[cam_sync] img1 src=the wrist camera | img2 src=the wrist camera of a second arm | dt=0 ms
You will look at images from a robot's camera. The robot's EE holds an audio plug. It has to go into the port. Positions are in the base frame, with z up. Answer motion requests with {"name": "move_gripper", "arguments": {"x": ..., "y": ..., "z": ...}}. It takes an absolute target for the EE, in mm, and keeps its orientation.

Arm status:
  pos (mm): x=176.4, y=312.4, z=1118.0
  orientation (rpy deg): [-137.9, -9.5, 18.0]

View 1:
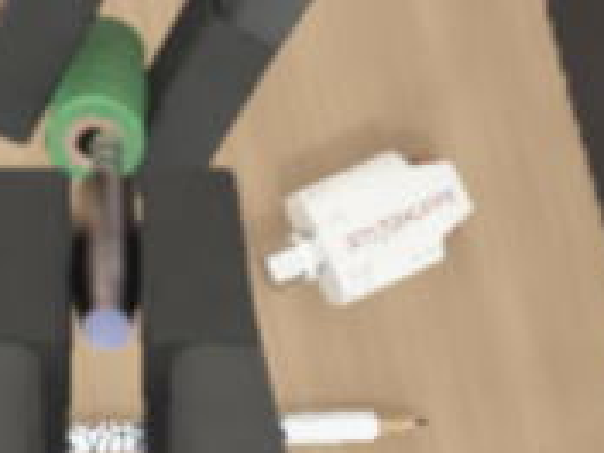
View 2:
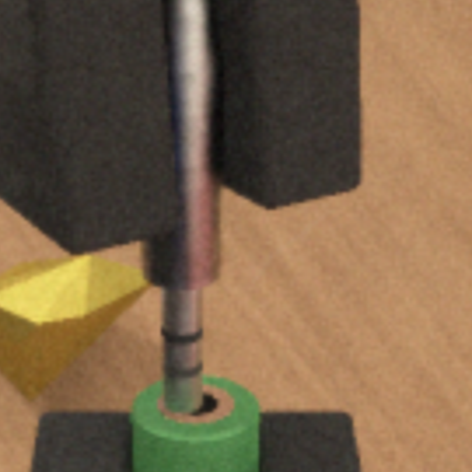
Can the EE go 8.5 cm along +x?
{"name": "move_gripper", "arguments": {"x": 261.4, "y": 312.4, "z": 1118.0}}

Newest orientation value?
[-137.9, -9.5, 18.0]
